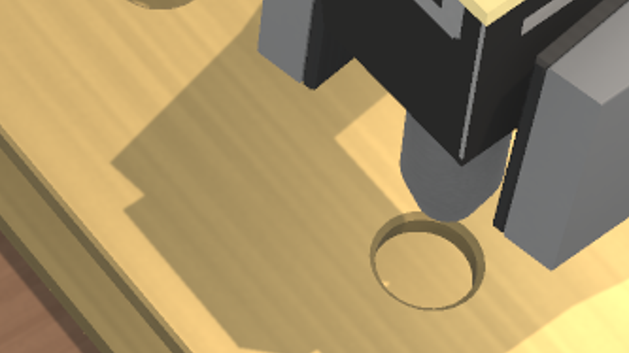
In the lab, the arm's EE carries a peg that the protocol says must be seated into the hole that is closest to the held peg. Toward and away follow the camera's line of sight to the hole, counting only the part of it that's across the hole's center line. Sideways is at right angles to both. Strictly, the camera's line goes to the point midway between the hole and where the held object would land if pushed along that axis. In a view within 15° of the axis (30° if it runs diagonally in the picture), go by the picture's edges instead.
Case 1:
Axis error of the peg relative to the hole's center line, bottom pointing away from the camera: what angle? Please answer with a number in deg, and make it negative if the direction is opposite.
4
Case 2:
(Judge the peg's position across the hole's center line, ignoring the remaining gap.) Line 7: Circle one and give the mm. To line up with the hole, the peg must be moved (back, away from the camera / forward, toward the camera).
Back, away from the camera, 1 mm
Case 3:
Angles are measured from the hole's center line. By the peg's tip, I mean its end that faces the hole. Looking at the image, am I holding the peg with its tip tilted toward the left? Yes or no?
No
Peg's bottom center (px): [447, 194]
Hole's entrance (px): [427, 260]
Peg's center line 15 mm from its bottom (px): [462, 100]
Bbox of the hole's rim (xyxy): [376, 216, 478, 305]
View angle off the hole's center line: 31°
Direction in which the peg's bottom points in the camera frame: [0.14, 0.46, 0.88]
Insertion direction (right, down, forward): [0.02, 0.49, 0.87]
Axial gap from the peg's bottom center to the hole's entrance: 13 mm
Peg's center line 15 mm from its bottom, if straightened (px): [484, 95]
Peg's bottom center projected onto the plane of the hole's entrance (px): [418, 268]
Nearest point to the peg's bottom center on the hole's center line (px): [456, 185]
